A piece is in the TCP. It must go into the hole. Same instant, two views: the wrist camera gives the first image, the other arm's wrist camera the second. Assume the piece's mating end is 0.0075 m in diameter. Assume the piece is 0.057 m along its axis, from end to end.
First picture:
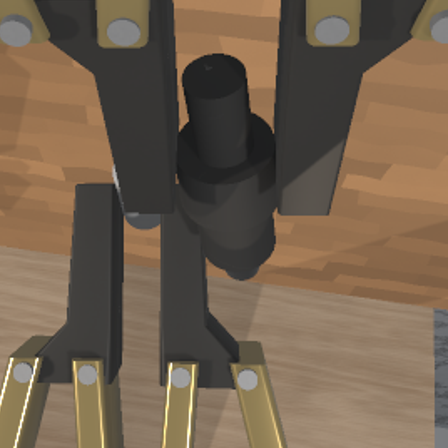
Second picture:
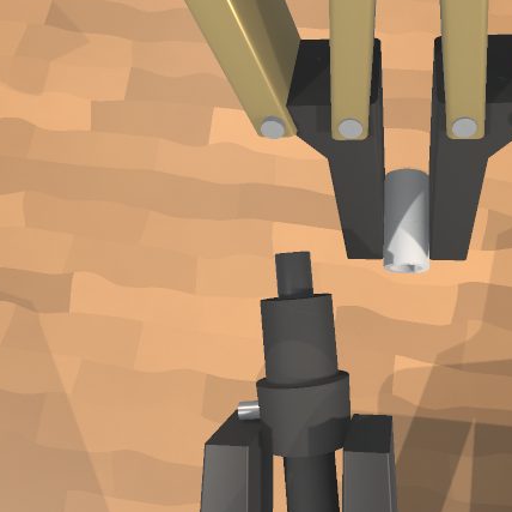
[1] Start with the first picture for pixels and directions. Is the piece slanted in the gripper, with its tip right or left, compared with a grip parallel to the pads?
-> right

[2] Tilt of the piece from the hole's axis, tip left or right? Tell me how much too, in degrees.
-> right, 4°

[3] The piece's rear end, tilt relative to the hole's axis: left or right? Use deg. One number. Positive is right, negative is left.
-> -4

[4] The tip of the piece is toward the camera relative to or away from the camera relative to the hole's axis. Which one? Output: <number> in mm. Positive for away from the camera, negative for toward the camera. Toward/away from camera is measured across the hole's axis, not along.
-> -26.1

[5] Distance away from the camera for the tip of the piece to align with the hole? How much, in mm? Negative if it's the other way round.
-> 26.1

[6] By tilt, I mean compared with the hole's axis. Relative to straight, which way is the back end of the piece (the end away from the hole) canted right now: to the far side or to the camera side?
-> Far side

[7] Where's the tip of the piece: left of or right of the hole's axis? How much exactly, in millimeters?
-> right, 21.1 mm
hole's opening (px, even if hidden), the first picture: (136,170)
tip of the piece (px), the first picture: (242,266)
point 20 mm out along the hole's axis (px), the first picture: (128,131)
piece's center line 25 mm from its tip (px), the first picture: (231,194)
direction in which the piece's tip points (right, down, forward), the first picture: [0.17, 0.65, 0.74]
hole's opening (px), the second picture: (406,268)
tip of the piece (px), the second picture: (292,252)
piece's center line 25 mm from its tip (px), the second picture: (302,371)
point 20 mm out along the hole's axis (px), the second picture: (405,351)
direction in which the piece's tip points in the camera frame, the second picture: [-0.09, -0.99, 0.06]
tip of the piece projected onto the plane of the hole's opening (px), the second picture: (293,241)
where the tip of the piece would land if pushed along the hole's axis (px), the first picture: (241,270)

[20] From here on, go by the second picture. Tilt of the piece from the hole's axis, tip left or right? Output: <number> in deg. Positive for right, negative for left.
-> -7

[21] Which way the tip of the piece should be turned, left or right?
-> It should be turned to the right.
